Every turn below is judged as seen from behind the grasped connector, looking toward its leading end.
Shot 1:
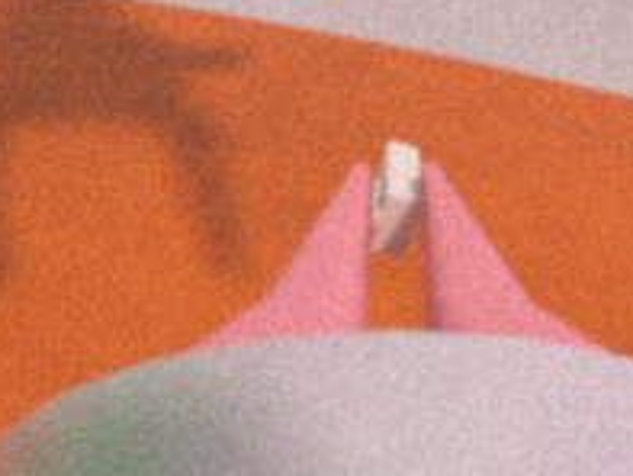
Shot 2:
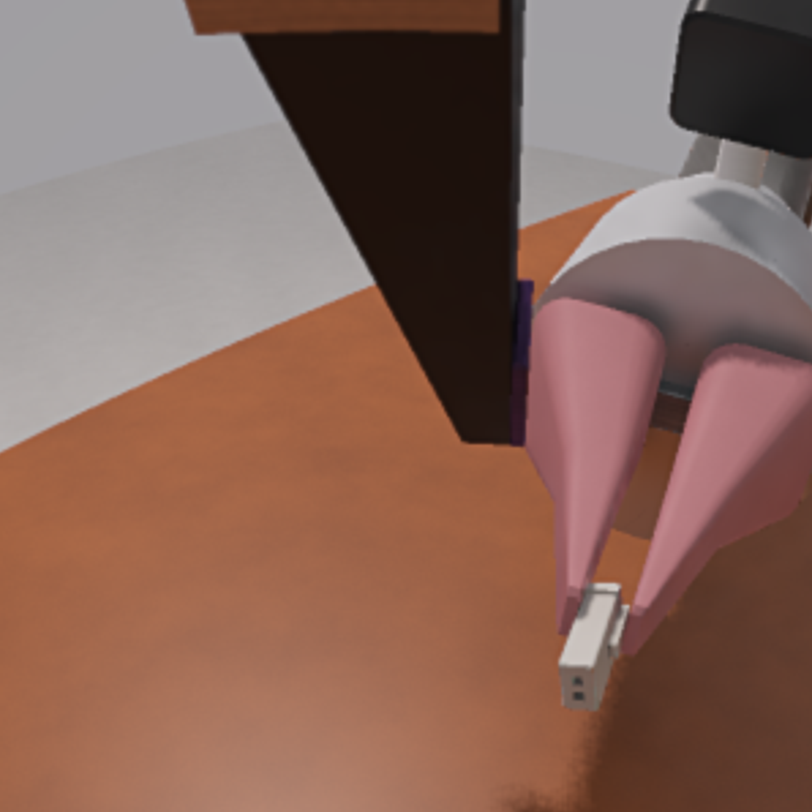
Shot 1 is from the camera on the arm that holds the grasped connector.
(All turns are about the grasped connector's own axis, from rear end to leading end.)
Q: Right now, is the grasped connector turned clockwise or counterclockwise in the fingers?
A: Clockwise
